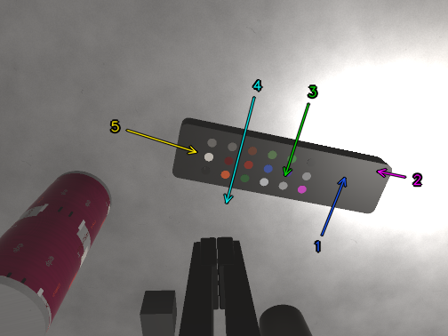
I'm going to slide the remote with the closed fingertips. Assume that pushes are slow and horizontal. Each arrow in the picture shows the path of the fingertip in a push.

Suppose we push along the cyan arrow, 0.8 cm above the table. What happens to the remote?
It slides, and turns counterclockwise by about 45° (seen from above).

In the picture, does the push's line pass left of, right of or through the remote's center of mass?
Left of it

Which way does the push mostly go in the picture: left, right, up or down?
down
